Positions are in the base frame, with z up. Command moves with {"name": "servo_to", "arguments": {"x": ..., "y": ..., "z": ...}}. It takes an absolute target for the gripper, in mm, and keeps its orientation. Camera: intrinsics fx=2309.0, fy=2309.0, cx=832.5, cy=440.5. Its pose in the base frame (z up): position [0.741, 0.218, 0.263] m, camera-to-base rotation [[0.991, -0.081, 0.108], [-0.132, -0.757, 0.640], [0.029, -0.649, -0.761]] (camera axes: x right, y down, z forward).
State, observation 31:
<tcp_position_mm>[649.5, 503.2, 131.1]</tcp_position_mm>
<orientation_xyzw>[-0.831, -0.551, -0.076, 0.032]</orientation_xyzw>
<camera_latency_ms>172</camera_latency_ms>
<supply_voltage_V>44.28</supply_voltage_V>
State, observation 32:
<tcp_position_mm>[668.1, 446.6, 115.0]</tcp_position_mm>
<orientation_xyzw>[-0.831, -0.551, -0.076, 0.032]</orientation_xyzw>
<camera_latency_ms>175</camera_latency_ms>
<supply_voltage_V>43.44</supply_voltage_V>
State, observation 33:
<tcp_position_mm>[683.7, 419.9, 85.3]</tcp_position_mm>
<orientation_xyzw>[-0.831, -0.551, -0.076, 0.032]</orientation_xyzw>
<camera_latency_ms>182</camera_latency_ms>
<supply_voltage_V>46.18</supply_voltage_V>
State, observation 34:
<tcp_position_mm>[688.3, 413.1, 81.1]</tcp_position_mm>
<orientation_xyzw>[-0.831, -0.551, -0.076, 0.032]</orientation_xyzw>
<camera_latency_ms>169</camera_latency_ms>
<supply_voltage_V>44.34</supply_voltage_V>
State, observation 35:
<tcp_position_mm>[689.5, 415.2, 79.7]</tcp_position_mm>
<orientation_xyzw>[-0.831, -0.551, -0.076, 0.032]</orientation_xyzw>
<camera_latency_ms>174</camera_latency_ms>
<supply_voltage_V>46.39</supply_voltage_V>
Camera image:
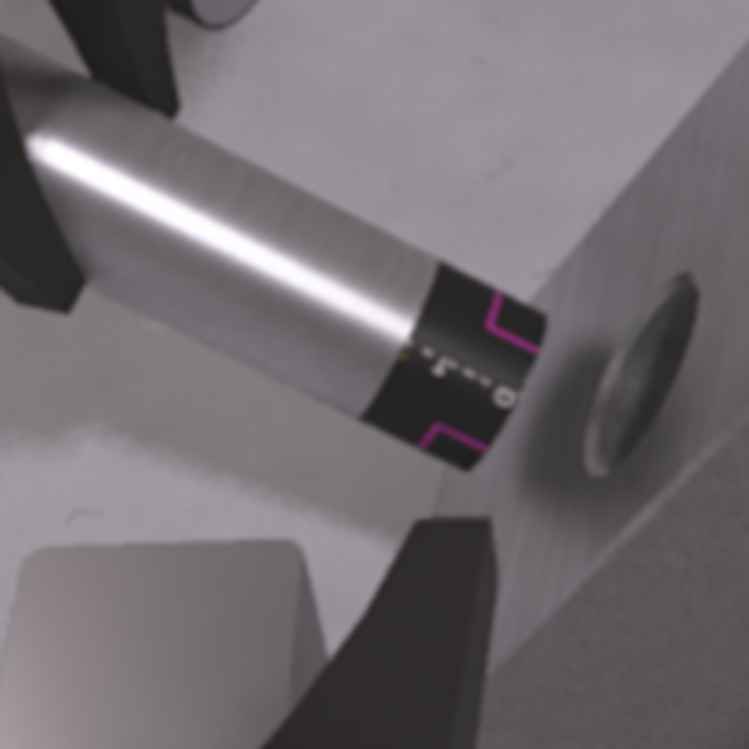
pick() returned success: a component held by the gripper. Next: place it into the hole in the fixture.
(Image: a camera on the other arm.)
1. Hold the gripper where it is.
{"name": "servo_to", "arguments": {"x": 689.5, "y": 415.2, "z": 79.7}}
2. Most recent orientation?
[-0.831, -0.551, -0.076, 0.032]
